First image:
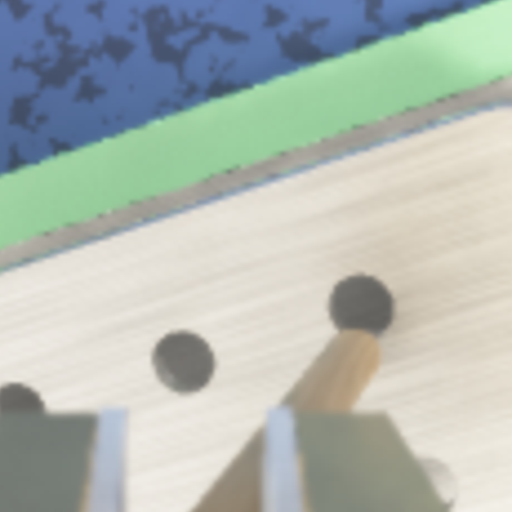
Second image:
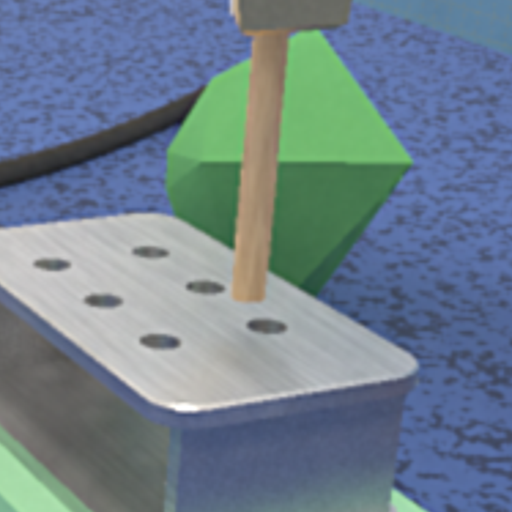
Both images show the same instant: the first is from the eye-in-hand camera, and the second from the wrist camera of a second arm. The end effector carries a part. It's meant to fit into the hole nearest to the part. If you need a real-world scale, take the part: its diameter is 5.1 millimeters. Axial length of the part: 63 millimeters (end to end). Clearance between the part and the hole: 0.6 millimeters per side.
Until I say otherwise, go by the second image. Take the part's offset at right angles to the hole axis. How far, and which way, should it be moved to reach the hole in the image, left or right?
3.2 mm right
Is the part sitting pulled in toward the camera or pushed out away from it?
Pulled in toward the camera, 0.9 mm.
